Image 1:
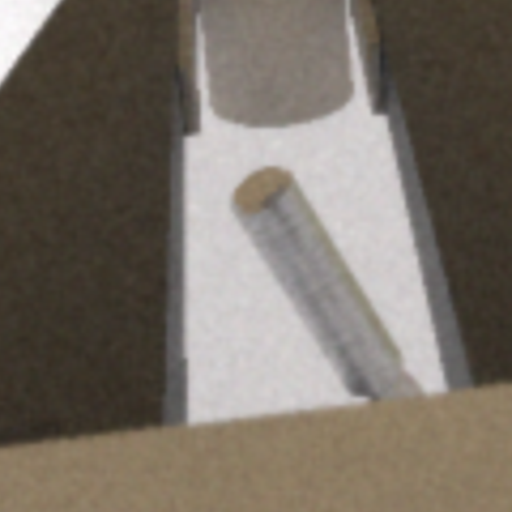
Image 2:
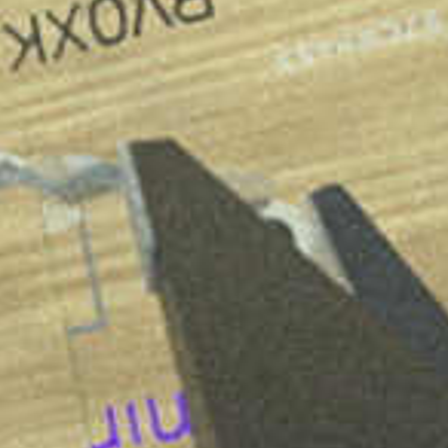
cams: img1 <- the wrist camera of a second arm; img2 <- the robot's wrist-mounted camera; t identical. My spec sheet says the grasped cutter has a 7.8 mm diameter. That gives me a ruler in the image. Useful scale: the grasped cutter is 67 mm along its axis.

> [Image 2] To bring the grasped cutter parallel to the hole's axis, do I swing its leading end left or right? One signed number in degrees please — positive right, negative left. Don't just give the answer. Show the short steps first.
Leading end at (258, 192)
50 mm back along its center line: (48, 178)
If it were straight, that would be at (180, 159)
The difference has a component of 142.1 px left
At about 7.1 px/mm, that's 142.1 / 7.1 = 20.0 mm
Its rear end leans asin(20.0 / 50) = 24° that way, so its leading end points right
So: -24
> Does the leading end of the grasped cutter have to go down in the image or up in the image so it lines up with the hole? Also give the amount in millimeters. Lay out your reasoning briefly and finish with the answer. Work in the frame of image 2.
Leading end at (258, 192), hole at (271, 241)
Gap along the axis ≈ 12.4 mm
Pushed straight in, it lands at (271, 198)
Its miss has a component of 43.5 px up in the image
Scale that way ≈ 5.45 px/mm
Offset = 43.5 / 5.45 = 8.0 mm
So: Down, 8.0 mm
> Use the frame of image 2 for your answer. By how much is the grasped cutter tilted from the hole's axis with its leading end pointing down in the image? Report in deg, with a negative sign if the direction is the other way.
-2
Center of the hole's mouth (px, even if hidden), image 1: (282, 100)
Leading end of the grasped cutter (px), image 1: (257, 185)
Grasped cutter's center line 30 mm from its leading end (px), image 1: (376, 374)
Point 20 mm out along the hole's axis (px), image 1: (299, 276)
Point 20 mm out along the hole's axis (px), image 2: (248, 236)
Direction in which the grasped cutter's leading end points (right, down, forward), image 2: [0.67, 0.07, 0.73]
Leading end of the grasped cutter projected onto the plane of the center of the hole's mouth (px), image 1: (246, 79)
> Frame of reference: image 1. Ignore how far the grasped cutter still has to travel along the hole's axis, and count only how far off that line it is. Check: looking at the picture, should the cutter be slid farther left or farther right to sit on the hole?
Farther right
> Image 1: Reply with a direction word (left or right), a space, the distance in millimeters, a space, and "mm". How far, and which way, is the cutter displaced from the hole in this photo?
left 3.5 mm
